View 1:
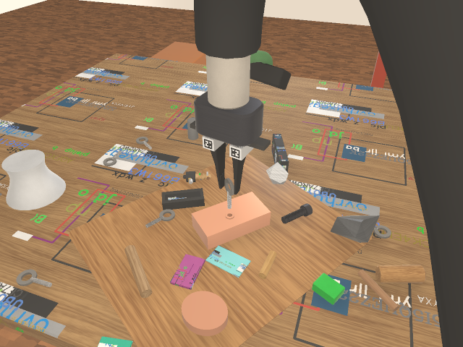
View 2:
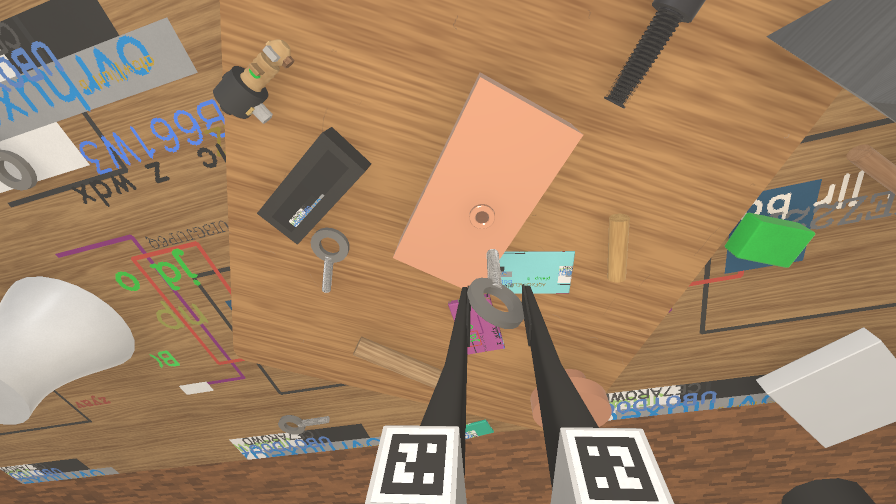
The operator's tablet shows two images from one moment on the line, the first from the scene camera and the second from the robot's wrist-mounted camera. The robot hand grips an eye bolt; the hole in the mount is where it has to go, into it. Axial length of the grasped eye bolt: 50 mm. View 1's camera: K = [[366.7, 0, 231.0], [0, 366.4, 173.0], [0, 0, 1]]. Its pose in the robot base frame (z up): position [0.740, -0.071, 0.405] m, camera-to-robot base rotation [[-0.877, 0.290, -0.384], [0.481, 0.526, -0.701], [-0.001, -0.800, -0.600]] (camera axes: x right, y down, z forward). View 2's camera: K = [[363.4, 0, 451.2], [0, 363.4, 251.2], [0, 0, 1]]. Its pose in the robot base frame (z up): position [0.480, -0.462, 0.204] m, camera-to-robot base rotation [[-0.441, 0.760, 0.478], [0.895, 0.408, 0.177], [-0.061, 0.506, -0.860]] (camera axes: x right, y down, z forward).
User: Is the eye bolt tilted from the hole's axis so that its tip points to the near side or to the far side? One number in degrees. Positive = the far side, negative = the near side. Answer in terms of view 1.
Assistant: 0
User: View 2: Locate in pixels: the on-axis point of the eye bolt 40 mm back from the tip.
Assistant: (496, 306)
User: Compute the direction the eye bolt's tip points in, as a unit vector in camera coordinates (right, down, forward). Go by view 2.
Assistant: [0.06, -0.50, 0.86]
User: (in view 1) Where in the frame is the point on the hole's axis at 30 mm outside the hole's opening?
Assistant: (229, 199)
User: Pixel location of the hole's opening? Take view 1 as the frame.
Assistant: (229, 214)
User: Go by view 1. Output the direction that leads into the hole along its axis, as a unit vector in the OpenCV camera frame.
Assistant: [0.00, 0.80, 0.60]
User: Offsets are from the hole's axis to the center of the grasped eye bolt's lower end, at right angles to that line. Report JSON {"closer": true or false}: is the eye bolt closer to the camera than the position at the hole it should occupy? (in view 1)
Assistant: {"closer": true}
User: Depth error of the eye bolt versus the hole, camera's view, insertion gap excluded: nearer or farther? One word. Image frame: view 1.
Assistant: nearer
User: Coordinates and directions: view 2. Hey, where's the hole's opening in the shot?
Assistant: (482, 217)
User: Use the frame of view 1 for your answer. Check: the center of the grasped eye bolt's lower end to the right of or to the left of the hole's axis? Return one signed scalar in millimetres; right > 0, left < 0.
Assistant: -0.5
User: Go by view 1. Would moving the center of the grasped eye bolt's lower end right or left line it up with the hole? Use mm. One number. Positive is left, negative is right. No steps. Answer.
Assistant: -0.5
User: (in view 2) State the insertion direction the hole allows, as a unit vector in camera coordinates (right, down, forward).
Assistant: [0.06, -0.51, 0.86]
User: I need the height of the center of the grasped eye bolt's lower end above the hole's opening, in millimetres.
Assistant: 23.2 mm
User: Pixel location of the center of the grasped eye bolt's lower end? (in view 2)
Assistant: (492, 253)
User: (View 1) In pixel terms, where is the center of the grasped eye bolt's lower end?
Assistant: (229, 207)
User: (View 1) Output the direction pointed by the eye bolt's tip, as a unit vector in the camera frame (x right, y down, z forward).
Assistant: [0.00, 0.80, 0.60]
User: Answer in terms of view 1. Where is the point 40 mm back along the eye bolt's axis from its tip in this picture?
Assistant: (229, 185)
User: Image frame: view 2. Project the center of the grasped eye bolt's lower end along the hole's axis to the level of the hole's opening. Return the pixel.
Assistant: (491, 231)
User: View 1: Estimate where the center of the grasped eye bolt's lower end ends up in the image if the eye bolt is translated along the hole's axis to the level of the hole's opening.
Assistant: (229, 219)
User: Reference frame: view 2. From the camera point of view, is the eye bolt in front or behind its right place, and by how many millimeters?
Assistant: Behind, 8.6 mm
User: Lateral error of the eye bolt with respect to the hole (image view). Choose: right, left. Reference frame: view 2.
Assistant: Right
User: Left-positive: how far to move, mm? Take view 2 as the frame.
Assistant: 4.3 mm
